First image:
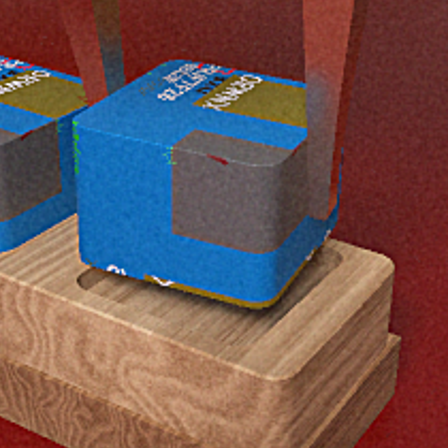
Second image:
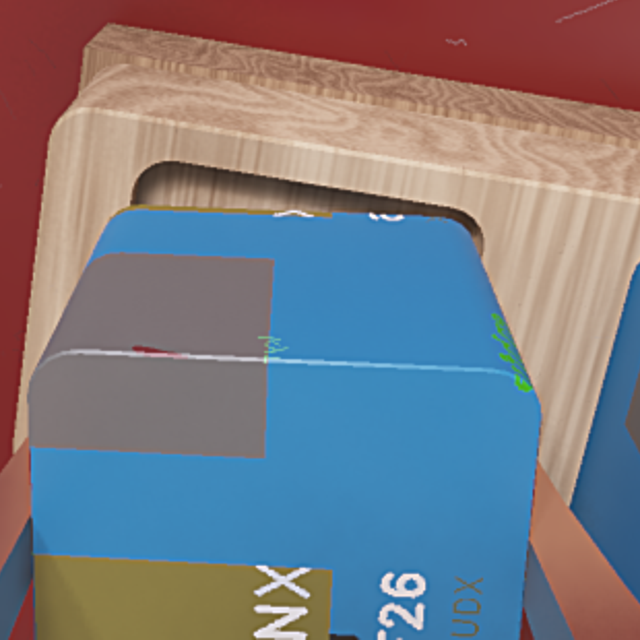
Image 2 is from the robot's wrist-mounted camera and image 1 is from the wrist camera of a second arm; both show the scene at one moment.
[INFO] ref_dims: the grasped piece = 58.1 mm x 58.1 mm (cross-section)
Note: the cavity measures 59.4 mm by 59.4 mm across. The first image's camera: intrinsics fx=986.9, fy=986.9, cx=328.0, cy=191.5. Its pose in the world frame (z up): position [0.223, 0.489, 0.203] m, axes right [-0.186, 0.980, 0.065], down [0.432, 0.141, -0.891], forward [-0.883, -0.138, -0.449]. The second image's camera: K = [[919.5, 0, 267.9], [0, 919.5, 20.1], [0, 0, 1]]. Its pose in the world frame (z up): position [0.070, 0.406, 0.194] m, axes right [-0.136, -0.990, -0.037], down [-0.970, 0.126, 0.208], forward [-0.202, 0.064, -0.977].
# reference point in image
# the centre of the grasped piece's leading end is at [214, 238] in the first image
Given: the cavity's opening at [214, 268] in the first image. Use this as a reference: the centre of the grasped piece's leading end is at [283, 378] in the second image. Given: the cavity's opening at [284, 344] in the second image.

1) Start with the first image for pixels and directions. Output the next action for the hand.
Roll the grasped piece 7.7° clockwise, as seen from its back end. Then slide it straight in.
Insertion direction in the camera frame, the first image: [-0.06, 0.89, 0.45]
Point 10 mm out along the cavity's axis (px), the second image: [283, 378]
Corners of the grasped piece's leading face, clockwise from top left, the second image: [102, 202], [478, 217], [452, 542], [105, 524]
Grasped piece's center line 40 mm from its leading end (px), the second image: [276, 577]
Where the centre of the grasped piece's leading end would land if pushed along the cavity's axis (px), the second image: [284, 343]
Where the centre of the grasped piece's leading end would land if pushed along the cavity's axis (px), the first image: [214, 268]
